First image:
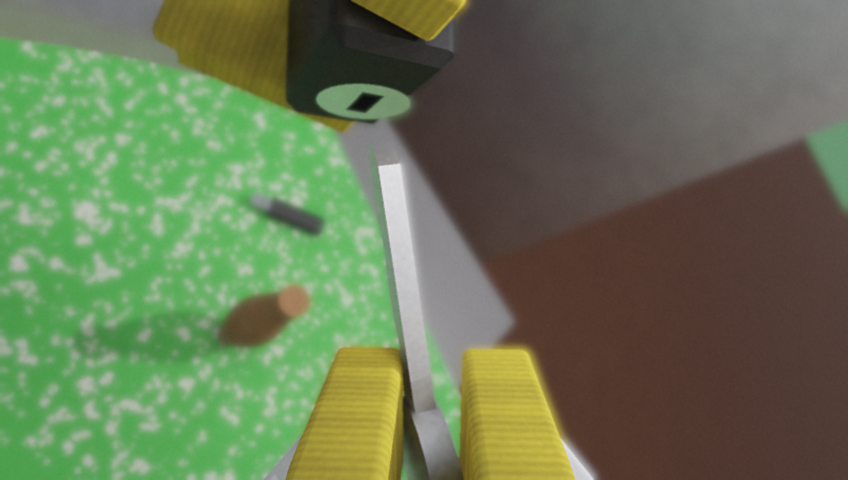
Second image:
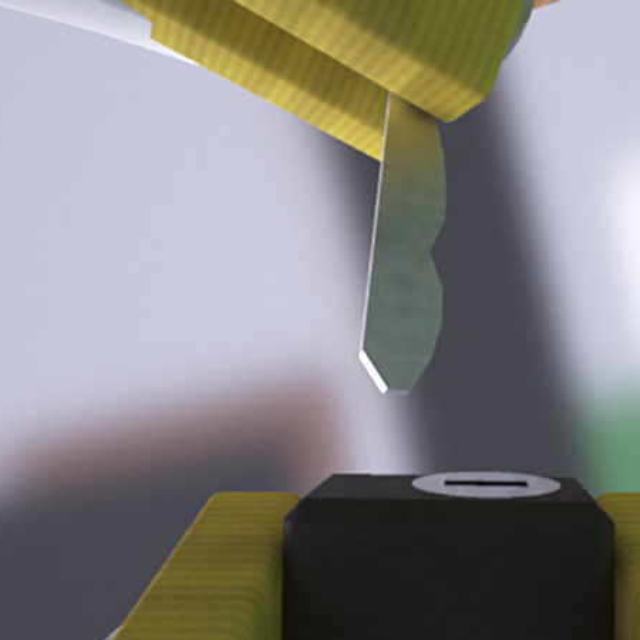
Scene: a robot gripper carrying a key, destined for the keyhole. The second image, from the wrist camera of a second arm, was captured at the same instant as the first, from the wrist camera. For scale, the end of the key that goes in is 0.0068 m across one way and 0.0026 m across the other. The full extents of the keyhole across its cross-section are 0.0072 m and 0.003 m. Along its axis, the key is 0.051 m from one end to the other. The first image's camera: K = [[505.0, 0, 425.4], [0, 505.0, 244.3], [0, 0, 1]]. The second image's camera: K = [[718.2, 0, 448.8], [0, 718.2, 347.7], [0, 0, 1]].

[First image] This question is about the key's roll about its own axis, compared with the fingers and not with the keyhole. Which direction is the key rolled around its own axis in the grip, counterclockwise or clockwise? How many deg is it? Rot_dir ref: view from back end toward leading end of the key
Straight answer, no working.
16° clockwise
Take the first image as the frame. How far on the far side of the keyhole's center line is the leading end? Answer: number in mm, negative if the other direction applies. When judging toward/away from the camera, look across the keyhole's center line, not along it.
-7.5
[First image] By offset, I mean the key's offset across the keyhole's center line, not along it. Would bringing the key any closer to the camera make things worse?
Yes
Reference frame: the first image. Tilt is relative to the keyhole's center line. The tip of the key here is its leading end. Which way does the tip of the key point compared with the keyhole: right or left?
Left
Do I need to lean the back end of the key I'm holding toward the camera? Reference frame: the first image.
Yes.
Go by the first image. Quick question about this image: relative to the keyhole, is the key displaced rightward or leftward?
It's displaced rightward.
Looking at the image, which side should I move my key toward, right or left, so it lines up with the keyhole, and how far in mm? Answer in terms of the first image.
Left, 2.2 mm
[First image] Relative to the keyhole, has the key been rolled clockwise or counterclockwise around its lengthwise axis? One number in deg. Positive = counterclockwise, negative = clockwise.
12
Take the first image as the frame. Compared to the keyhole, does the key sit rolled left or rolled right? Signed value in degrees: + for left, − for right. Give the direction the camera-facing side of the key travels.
12
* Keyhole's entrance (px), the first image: (364, 102)
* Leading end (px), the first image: (380, 144)
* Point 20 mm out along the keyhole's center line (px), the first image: (361, 248)
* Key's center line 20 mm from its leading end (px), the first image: (404, 306)
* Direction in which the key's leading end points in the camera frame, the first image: [-0.14, -0.99, -0.06]
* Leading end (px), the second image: (396, 391)
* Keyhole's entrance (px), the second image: (486, 483)
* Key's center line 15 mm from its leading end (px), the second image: (412, 229)
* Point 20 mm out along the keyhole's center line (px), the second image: (488, 254)
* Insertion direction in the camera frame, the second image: [-0.01, 1.00, -0.02]
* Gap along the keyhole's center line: 7.9 mm
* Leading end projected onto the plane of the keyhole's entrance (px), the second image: (395, 483)
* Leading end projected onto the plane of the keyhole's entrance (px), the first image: (381, 80)
